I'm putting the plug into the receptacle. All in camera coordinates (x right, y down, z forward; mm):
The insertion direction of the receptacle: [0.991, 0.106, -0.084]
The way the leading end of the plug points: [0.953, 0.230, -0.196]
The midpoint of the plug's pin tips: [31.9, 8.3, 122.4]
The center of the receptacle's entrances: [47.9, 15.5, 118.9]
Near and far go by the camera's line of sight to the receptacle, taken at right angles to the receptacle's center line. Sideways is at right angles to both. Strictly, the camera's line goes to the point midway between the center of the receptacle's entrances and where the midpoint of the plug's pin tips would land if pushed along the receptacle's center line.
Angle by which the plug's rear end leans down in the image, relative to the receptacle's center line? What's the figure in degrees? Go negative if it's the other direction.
-7.7
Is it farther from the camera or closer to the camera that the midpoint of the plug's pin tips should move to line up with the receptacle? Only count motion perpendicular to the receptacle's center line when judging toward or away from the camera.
Closer
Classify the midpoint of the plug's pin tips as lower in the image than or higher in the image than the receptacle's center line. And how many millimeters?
Higher, 5.5 mm
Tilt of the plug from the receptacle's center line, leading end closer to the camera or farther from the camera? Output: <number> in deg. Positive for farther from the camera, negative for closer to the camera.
-6.1
